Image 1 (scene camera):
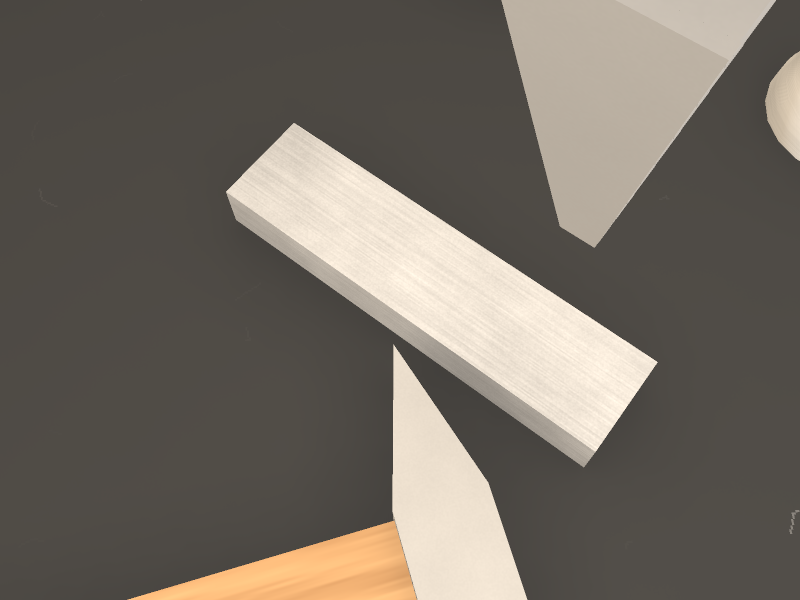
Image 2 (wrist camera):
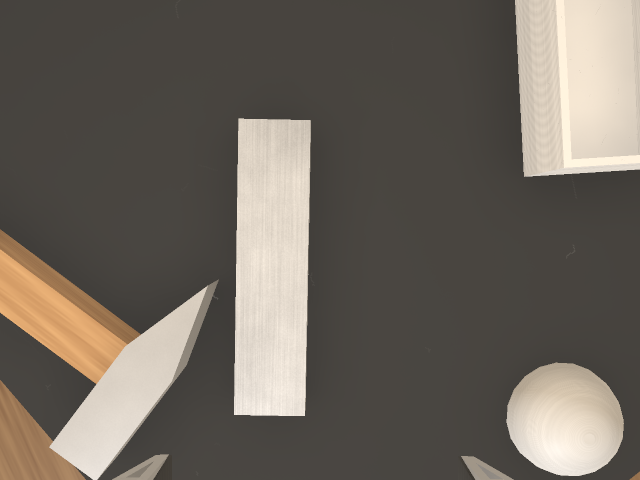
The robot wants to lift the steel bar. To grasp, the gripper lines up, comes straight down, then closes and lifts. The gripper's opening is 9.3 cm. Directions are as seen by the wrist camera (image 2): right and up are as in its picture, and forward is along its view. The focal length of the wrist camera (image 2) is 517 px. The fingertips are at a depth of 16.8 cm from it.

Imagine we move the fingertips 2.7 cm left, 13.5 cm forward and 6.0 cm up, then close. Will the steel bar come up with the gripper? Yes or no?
Yes
